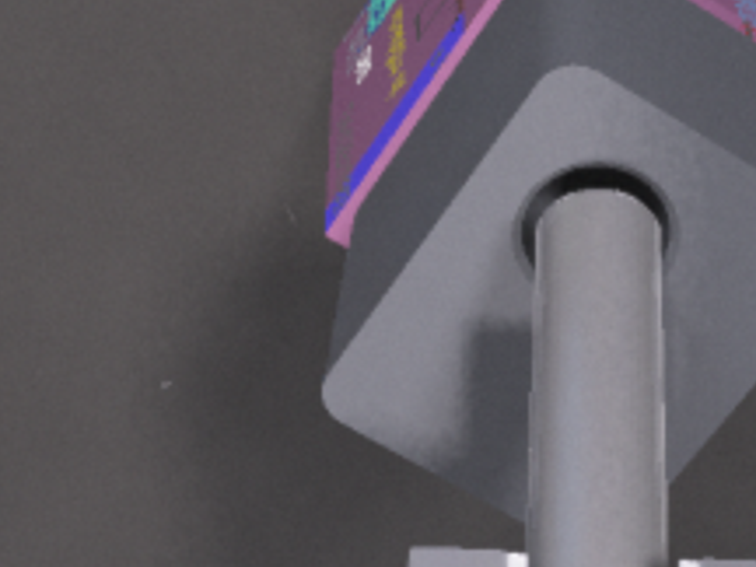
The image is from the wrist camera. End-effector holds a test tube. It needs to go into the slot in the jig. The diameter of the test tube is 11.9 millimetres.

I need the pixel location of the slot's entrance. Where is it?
(595, 237)
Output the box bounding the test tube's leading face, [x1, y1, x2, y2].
[542, 188, 653, 262]
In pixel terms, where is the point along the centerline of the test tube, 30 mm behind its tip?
(596, 486)
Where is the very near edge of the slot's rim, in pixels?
(592, 170)
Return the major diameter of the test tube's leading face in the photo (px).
111 px
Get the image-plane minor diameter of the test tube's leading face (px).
73 px
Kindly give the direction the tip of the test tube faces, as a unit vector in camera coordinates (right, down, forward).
[0.06, -0.76, 0.65]
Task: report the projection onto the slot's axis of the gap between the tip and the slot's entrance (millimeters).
9.0 mm
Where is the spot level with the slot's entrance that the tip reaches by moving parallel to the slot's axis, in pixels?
(595, 185)
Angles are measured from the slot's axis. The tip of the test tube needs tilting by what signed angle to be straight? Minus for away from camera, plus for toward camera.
-21°
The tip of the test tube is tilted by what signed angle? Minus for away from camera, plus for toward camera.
+21°
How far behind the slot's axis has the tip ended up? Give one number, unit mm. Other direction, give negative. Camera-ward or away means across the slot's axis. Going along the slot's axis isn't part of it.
-5.9
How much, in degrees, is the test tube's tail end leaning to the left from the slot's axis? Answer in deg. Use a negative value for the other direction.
+2
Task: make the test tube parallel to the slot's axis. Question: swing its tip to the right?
No
